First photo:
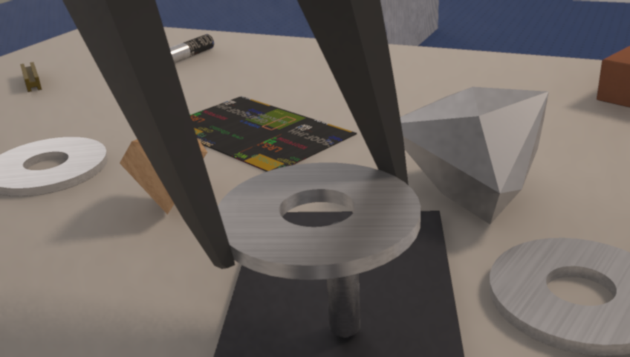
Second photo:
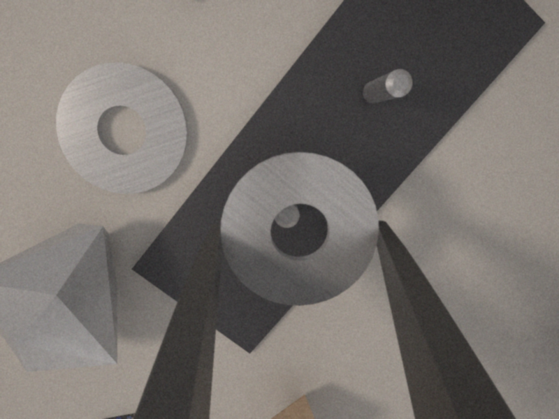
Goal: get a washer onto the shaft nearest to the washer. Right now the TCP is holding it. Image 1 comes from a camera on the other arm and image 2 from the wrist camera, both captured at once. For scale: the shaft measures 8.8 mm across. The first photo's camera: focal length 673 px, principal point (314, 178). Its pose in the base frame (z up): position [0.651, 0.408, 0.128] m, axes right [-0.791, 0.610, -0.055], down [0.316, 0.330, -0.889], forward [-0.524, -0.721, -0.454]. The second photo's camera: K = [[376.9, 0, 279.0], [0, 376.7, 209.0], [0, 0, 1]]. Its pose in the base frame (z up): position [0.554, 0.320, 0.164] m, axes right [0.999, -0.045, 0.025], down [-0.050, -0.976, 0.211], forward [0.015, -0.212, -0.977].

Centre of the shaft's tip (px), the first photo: (340, 226)
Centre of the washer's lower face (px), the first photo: (318, 220)
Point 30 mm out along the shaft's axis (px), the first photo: (335, 119)
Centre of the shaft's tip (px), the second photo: (287, 216)
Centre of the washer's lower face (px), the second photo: (299, 229)
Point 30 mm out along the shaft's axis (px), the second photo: (292, 242)
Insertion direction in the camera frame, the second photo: [-0.03, -0.21, 0.98]
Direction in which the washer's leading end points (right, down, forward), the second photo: [-0.03, -0.21, 0.98]
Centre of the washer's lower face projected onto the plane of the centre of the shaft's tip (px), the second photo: (298, 228)
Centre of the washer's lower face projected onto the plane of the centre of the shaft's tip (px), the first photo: (318, 225)
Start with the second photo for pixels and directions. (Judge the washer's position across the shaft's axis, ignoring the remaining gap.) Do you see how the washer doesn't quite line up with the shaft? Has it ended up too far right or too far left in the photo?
It's ended up too far right.
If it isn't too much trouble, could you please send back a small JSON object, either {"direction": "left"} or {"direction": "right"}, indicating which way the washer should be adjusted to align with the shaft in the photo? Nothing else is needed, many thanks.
{"direction": "left"}
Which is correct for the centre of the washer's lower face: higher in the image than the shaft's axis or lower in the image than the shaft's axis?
Lower
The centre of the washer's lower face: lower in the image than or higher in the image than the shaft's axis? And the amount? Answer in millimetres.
4 mm lower
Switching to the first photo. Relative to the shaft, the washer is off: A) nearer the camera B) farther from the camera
B
